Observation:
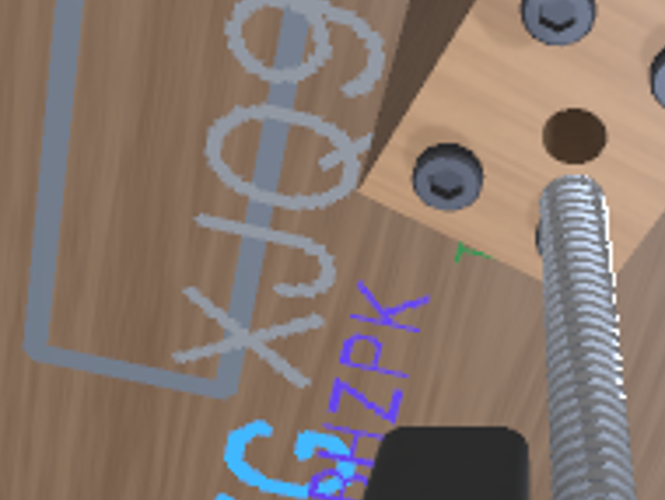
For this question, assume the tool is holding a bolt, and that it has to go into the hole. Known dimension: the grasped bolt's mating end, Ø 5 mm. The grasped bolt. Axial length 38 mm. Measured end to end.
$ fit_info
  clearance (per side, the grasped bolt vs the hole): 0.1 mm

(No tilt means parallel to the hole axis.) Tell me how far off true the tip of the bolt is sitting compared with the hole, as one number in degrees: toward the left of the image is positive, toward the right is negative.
4°
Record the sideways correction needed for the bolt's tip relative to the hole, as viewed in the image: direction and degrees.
Right, 4°
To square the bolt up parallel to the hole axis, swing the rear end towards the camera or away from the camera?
Towards
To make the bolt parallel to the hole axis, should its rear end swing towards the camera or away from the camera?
Towards
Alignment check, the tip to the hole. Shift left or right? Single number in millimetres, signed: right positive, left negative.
0.0
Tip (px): (572, 198)
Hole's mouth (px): (574, 136)
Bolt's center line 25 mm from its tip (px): (590, 452)
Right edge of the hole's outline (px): (607, 137)
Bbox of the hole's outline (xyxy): [541, 108, 606, 164]
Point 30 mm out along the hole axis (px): (566, 388)
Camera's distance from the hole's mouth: 11.3 cm
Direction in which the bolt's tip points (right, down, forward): [-0.06, -0.56, 0.82]
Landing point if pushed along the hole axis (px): (574, 138)
